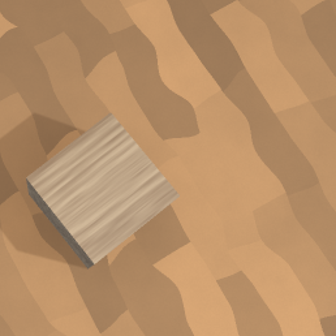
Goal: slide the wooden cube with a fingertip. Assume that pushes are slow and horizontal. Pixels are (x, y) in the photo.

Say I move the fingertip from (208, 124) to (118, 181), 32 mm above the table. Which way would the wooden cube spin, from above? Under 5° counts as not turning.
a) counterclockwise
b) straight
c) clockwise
b
